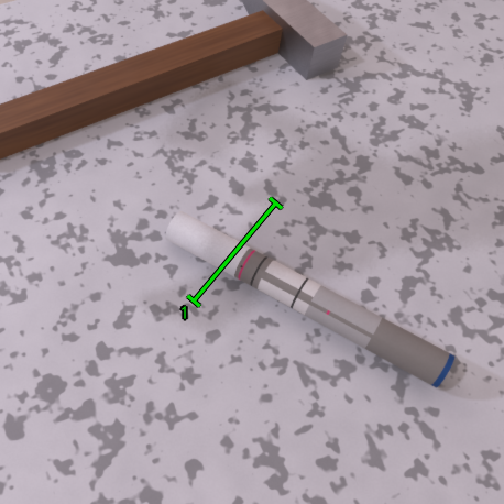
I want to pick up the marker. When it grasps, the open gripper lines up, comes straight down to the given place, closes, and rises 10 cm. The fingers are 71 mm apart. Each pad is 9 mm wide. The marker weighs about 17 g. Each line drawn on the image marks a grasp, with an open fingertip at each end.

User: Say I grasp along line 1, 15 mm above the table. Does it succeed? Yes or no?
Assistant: No
